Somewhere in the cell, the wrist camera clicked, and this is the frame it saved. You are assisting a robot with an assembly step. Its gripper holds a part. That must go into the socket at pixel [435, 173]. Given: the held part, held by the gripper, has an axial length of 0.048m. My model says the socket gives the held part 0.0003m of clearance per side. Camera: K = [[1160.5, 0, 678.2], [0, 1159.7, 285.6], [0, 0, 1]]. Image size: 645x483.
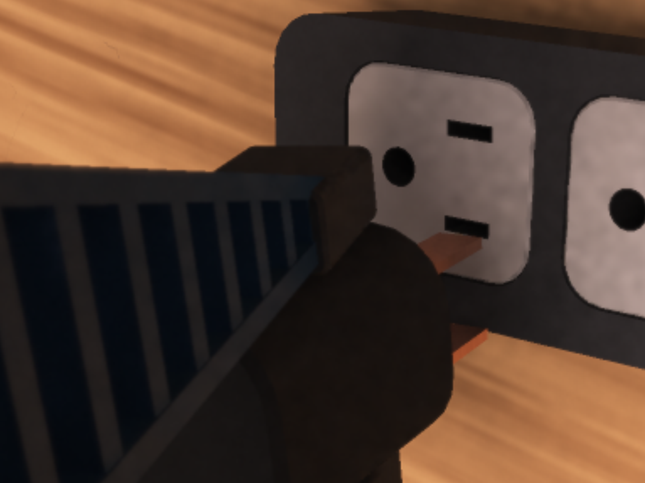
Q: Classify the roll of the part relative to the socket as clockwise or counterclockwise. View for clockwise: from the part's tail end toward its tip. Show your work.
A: Across its tip, its midline runs from [427, 229] to [435, 329]
Matched to the socket, that would run from [430, 230] to [432, 329]
So it's rolled about 3° counterclockwise
Answer: counterclockwise
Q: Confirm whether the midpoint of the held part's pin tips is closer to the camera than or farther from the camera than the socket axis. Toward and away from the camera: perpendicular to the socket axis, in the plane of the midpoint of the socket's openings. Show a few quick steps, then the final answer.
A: Tip at [431, 280], socket at [435, 173]
Gap along the axis ≈ 1.2 mm
Pushed straight in, it lands at [437, 278]
Its miss has a component of 31.8 px farther from the camera
Scale that way ≈ 6.05 px/mm
Offset = 31.8 / 6.05 = 5.3 mm
Answer: farther
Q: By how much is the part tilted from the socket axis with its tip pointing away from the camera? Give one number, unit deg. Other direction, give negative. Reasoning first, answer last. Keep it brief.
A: Tip at [431, 280]
30 mm back along its center line: [285, 366]
If it were straight, that would be at [270, 342]
The difference has a component of 5.0 px closer to the camera
At about 6.59 px/mm, that's 5.0 / 6.59 = 0.8 mm
Its tail end leans asin(0.8 / 30) = 2° that way, so its tip points farther from the camera
Answer: 2
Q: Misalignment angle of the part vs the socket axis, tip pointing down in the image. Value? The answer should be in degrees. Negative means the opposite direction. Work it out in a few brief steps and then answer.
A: Tip at [431, 280]
30 mm back along its center line: [285, 366]
If it were straight, that would be at [270, 342]
The difference has a component of 28.2 px down in the image
At about 9.01 px/mm, that's 28.2 / 9.01 = 3.1 mm
Its tail end leans asin(3.1 / 30) = 6° that way, so its tip points up in the image
Answer: -6
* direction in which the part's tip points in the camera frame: [0.35, -0.32, 0.88]
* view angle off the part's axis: 38°
